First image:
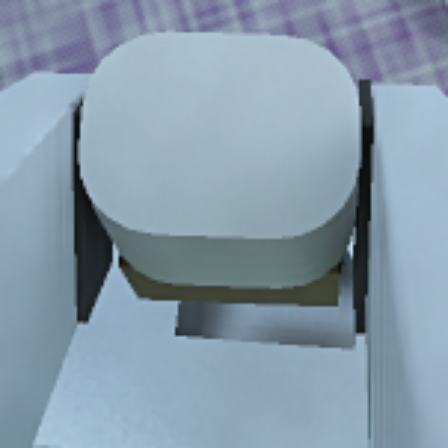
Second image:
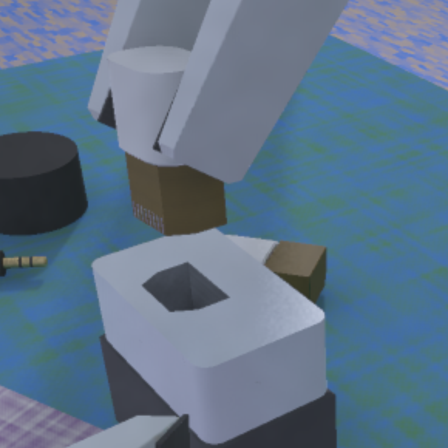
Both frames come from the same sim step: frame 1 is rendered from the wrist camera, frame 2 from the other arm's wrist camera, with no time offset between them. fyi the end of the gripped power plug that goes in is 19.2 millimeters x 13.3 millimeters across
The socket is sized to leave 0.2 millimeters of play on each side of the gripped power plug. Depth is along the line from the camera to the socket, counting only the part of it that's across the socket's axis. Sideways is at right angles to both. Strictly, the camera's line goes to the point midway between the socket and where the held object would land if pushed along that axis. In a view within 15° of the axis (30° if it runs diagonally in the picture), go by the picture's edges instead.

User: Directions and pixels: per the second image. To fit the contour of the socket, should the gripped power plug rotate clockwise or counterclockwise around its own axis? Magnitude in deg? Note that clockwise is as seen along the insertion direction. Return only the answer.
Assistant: 3° clockwise
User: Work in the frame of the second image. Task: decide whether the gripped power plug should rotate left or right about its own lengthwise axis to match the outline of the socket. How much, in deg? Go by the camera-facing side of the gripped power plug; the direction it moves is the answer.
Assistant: 3° left
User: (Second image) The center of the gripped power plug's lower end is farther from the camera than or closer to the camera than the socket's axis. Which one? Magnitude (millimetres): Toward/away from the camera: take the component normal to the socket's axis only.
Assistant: 0.7 mm closer
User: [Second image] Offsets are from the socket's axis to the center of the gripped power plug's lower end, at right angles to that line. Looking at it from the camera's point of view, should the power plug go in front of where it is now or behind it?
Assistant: behind
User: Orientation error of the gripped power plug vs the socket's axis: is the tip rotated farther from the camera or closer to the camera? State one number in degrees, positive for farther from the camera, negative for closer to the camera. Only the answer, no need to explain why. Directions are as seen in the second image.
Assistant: -5
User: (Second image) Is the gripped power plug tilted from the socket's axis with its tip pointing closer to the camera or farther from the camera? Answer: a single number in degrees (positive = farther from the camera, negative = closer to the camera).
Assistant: -5
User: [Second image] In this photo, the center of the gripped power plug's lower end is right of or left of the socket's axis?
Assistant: Right
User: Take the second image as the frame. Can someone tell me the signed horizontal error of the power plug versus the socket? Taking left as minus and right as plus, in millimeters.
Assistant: +0.8 mm
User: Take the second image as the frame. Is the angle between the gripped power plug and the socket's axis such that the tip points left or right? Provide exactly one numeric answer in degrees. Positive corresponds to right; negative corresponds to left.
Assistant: -1
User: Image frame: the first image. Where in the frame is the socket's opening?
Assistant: (270, 282)
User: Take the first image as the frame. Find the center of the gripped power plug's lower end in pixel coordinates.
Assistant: (241, 237)
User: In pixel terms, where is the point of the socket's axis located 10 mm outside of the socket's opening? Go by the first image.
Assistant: (260, 257)
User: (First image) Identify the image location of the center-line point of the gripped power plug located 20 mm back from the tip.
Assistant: (229, 183)
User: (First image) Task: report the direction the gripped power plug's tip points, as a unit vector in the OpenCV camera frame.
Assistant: [-0.02, 0.39, 0.92]
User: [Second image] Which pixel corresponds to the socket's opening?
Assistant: (182, 288)
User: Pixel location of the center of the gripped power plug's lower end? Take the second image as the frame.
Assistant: (176, 219)
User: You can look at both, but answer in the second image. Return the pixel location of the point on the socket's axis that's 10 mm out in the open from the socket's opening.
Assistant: (177, 250)
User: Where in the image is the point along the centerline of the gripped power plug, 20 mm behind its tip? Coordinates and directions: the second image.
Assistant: (166, 129)
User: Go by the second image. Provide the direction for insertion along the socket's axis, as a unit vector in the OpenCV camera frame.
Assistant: [-0.03, 0.80, 0.60]
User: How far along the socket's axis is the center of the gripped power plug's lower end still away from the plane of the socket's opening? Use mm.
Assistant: 18.3 mm
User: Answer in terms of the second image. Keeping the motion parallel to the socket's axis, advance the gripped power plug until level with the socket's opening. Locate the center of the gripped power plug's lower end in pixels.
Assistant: (185, 289)
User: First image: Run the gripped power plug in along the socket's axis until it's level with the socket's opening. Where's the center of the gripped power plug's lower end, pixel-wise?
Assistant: (261, 285)
